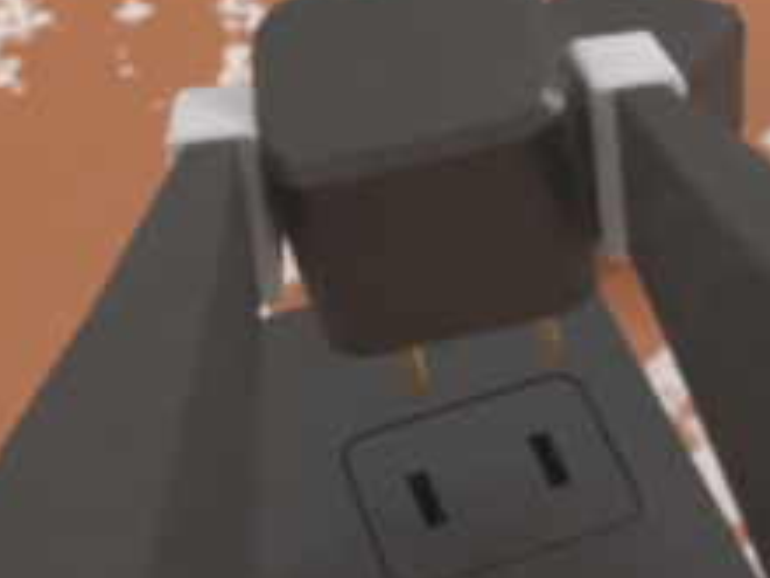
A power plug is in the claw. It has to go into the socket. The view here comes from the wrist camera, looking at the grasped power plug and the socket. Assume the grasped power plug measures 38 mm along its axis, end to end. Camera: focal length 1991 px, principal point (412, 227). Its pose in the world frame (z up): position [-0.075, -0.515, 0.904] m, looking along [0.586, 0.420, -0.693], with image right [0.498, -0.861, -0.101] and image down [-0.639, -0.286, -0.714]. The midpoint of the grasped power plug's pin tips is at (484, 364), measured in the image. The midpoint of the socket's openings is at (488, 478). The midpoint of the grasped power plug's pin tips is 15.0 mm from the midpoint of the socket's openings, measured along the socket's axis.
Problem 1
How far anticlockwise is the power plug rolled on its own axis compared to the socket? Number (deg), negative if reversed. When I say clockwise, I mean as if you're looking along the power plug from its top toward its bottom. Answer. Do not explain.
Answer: -12
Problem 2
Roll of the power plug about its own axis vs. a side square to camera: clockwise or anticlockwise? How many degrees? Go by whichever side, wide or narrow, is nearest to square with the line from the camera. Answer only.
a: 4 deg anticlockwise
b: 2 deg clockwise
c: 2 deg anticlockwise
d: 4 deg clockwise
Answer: d
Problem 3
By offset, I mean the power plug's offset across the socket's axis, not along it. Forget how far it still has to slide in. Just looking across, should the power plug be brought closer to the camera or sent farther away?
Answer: closer
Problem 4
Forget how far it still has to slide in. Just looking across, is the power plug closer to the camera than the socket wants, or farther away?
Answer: farther away
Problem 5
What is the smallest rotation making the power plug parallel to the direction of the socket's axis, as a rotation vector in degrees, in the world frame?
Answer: [5, 3, 0]
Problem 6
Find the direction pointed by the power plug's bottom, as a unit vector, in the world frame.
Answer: [0.05, -0.09, -0.99]
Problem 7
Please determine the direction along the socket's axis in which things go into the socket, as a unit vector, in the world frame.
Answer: [0.00, 0.00, -1.00]
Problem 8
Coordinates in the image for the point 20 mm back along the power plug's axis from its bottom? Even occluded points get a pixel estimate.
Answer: (442, 212)
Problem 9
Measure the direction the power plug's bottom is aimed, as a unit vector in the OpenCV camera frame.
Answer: [0.21, 0.70, 0.68]
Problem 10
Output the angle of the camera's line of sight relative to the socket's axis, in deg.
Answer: 39
